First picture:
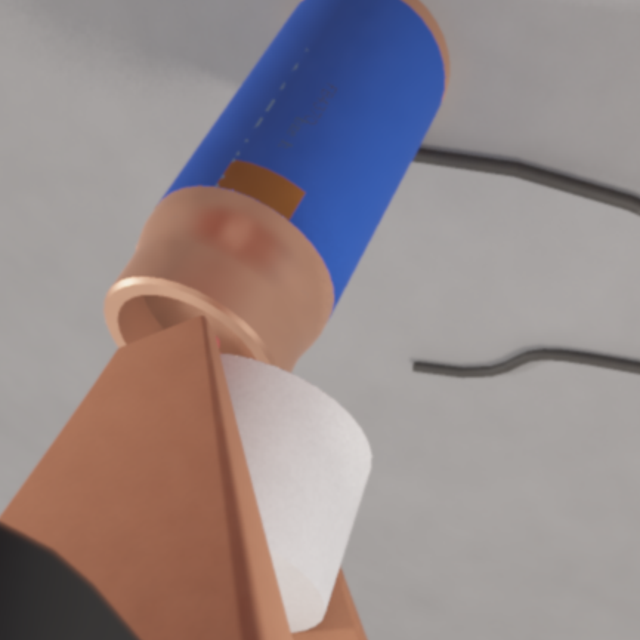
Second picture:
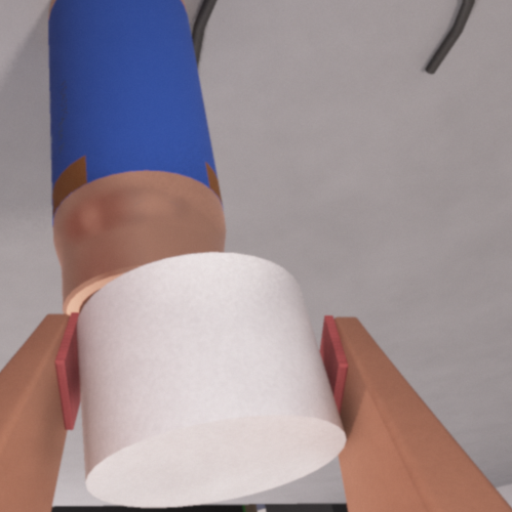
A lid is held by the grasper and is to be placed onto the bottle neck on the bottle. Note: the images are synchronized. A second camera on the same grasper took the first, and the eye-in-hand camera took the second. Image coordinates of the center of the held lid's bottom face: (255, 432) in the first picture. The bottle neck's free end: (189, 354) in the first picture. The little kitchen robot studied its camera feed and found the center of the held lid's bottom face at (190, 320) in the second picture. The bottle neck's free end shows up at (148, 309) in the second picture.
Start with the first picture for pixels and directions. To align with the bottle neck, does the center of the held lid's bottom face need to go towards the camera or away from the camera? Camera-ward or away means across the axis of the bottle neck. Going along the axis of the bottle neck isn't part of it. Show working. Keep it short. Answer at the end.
The first picture: leading end at (255, 432), bottle neck at (189, 354)
The second picture: leading end at (190, 320), bottle neck at (148, 309)
Let g be the gap along the axis, d the offset away from the first picture's camera, and s the offset to the right in the first picture
s ≈ 17.9 mm
In the first picture it looks 5.7 mm out along the axis: 0.86 g + 0.5 d - 0.03 s = 5.7
In the second picture it looks 7.9 mm across the axis (right is positive): 0.66 d + 0.75 s = 7.9
Solving: g = 12.1 mm, d = -8.4 mm
=> away
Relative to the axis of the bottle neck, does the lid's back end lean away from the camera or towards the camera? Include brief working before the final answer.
If it were straight, the lid would be seen about 62° from end-on
It's seen about 59° from end-on
Its back end leans 62 - 59 = 3° towards the camera, so its leading end points away from the camera
=> towards
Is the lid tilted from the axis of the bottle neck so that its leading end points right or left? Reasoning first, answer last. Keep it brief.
Leading end at (255, 432)
10 mm back along its center line: (237, 478)
If it were straight, that would be at (232, 477)
The difference has a component of 4.9 px right
At about 5.67 px/mm, that's 4.9 / 5.67 = 0.9 mm
Its back end leans asin(0.9 / 10) = 5° that way, so its leading end points left
=> left
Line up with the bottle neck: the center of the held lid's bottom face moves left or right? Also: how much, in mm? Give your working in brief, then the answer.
Leading end at (255, 432), bottle neck at (189, 354)
Gap along the axis ≈ 12.1 mm
Pushed straight on, it lands at (282, 382)
Its miss has a component of 94.5 px right
Scale that way ≈ 5.28 px/mm
Offset = 94.5 / 5.28 = 17.9 mm
=> 17.9 mm left
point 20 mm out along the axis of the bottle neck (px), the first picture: (140, 434)
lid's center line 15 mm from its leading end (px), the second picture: (203, 391)
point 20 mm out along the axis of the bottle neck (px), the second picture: (157, 393)
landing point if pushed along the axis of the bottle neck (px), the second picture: (183, 266)
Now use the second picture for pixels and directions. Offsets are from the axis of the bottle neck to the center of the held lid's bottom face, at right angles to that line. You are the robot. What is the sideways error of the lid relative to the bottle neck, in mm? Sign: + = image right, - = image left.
+8.5 mm
